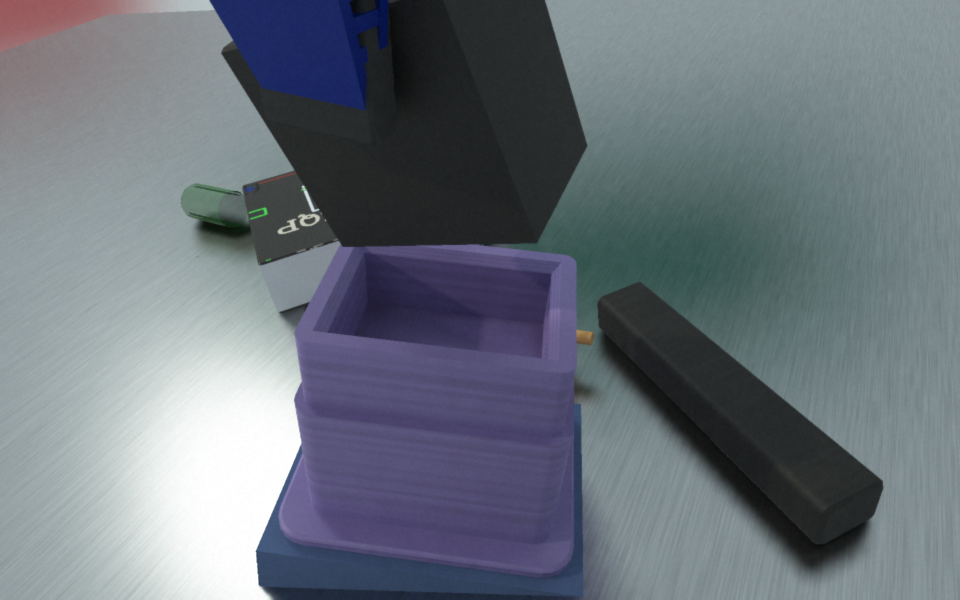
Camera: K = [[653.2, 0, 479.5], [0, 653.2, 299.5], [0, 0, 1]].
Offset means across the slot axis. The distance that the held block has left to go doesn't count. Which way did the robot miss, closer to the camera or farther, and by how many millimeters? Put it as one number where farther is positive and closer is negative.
+0.7 mm

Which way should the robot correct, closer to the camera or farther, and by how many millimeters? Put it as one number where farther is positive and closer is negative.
-0.7 mm

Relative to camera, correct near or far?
Near

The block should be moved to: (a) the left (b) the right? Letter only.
a

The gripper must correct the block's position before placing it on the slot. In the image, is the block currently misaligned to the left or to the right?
To the right

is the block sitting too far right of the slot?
yes

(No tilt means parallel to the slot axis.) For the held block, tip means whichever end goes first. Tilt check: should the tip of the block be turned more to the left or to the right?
left

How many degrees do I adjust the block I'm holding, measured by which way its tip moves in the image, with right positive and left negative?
-24°

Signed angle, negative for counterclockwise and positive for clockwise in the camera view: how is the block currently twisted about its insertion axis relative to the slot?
18°

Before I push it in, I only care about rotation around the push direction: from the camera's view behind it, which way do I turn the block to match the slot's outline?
Counterclockwise

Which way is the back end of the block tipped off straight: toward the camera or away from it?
The back end is tipped toward the camera.

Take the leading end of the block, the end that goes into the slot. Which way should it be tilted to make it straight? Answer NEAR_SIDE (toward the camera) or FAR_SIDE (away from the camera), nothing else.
NEAR_SIDE

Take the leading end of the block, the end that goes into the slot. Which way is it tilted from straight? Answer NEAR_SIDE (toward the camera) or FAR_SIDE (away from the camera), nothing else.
FAR_SIDE
